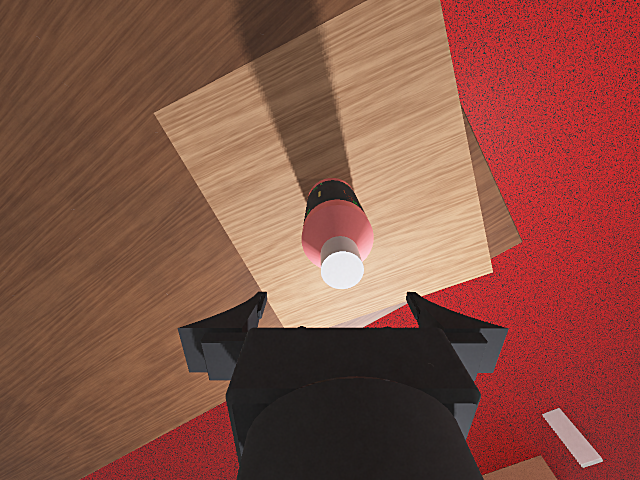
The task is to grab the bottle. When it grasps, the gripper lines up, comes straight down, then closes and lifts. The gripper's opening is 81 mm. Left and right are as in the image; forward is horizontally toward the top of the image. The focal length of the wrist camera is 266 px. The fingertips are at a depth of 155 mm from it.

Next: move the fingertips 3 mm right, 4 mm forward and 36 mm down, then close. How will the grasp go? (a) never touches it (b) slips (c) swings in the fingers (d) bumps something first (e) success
e
